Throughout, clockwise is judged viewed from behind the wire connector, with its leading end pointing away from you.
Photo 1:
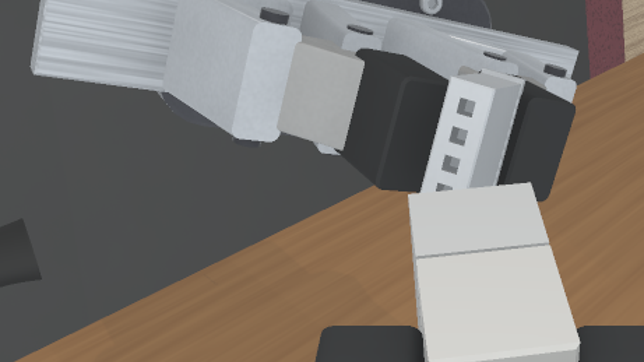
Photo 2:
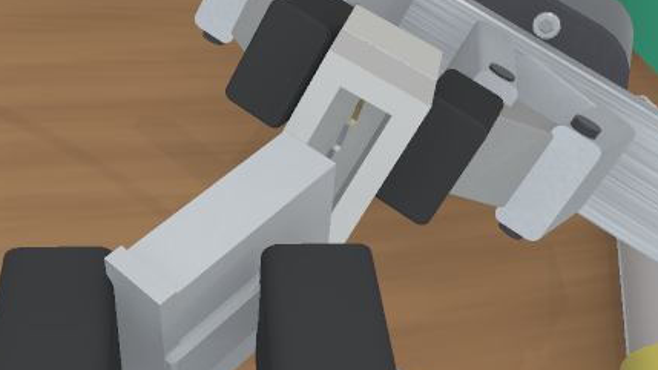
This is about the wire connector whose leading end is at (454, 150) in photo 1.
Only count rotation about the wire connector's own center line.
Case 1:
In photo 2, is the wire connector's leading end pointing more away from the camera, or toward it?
Away

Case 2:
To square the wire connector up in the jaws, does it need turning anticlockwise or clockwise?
Clockwise
